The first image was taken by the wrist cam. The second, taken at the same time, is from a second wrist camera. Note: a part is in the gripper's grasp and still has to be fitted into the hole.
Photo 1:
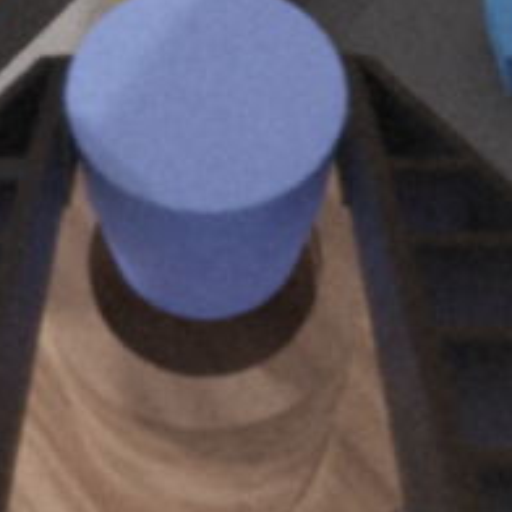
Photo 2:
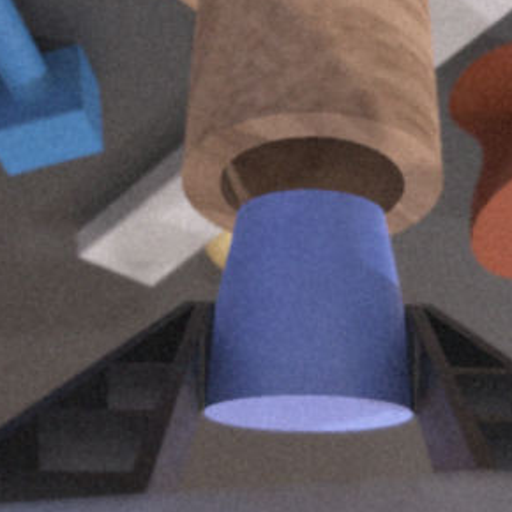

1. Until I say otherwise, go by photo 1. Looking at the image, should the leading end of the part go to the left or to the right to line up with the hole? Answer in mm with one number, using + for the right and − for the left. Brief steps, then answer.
Leading end at (206, 230), hole at (205, 258)
Gap along the axis ≈ 3.6 mm
Pushed straight in, it lands at (206, 243)
Its miss has a component of 1.3 px to the right
Scale that way ≈ 9.46 px/mm
Offset = 1.3 / 9.46 = 0.1 mm
Final answer: -0.1

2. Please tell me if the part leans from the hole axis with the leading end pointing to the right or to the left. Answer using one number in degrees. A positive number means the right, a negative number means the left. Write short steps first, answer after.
Leading end at (206, 230)
20 mm back along its center line: (206, 123)
If it were straight, that would be at (206, 152)
The difference has a component of 0.2 px to the right
At about 10.69 px/mm, that's 0.2 / 10.69 = 0.0 mm
Its tail end leans asin(0.0 / 20) = 0° that way
Final answer: 0

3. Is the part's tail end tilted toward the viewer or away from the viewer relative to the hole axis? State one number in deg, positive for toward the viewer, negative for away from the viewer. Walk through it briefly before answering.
If it were straight, the part would be seen about 21° from end-on
It's seen about 29° from end-on
Its tail end leans 29 - 21 = 8° away from the viewer, so its leading end points toward the viewer
Final answer: -8

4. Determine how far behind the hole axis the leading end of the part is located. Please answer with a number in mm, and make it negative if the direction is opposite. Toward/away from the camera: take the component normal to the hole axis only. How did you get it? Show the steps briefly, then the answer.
Photo 1: leading end at (206, 230), hole at (205, 258)
Photo 2: leading end at (310, 217), hole at (312, 187)
Let g be the gap along the axis, d the offset away from photo 1's camera, and s the offset to the right in photo 1
s ≈ 0.1 mm
In photo 1 it looks 2.8 mm out along the axis: 0.34 g + 0.94 d = 2.8
In photo 2 it looks 3.9 mm out along the axis: 0.86 g + 0.51 d - 0.01 s = 3.9
Solving: g = 3.5 mm, d = 1.7 mm
Final answer: 1.7
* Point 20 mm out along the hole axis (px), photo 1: (204, 184)
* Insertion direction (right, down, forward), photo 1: [0.00, 0.56, 0.83]
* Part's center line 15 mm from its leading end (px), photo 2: (309, 328)
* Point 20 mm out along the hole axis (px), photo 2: (311, 327)
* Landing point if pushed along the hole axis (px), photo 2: (310, 194)
